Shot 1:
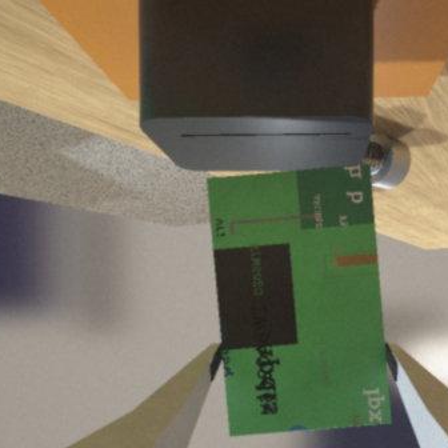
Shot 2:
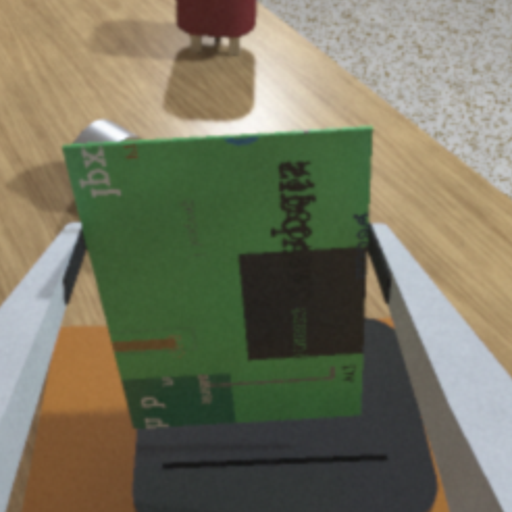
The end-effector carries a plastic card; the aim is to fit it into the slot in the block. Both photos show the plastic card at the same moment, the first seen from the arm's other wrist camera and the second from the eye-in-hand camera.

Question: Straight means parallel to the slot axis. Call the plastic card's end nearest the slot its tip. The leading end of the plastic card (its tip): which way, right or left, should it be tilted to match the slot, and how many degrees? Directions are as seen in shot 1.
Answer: Right, 5°

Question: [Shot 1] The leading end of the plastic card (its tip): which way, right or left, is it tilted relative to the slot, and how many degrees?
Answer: Left, 5°

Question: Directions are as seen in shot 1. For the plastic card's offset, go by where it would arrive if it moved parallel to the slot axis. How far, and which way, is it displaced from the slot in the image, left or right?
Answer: 7.3 mm right

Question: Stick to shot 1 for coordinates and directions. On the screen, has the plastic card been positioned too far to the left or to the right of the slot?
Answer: It has been positioned too far to the right.

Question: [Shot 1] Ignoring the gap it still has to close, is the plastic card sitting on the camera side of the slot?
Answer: No
